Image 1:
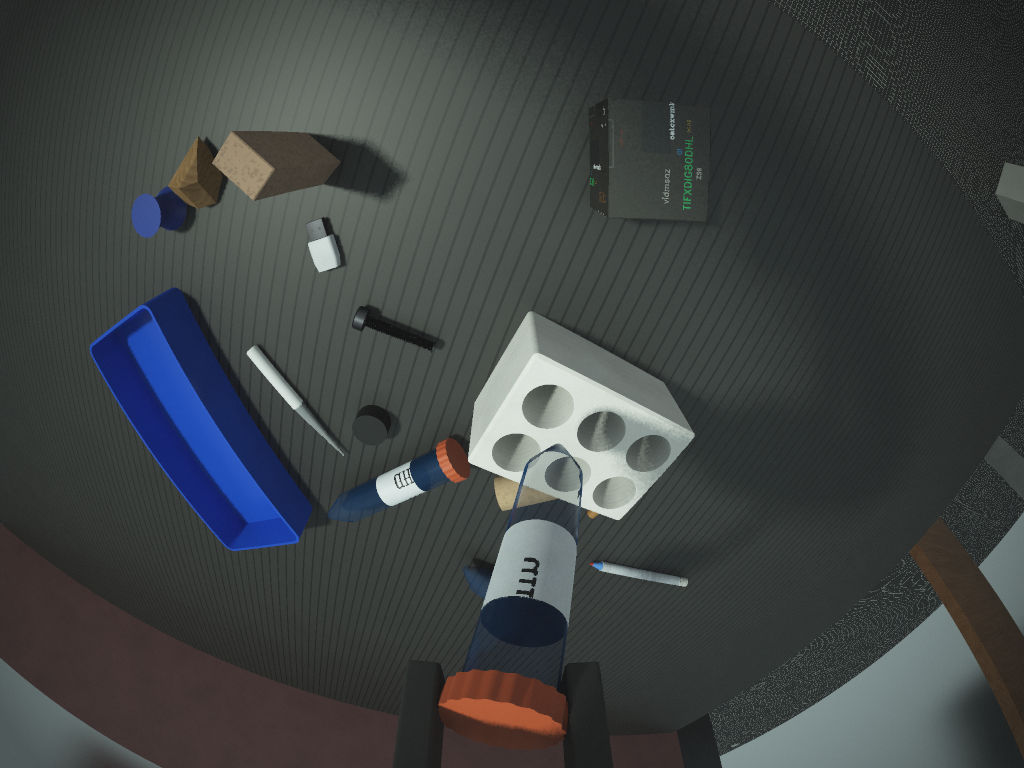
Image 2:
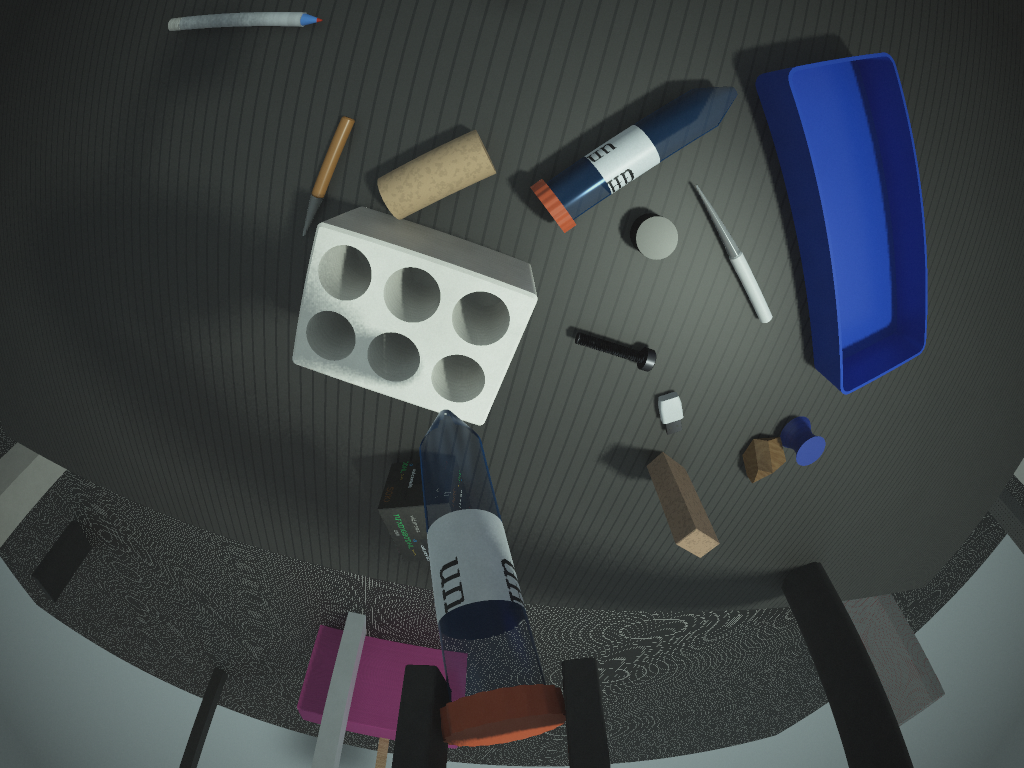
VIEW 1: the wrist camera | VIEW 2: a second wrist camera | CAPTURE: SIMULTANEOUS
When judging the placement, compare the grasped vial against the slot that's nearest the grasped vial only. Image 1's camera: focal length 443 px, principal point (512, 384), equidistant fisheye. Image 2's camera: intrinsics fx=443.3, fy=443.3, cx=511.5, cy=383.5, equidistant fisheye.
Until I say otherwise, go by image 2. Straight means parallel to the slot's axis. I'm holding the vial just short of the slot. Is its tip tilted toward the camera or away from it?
Toward the camera.
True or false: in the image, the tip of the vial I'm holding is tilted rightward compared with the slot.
False
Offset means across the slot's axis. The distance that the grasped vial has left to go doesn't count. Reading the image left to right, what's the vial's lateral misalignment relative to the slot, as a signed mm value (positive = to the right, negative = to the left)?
-2 mm
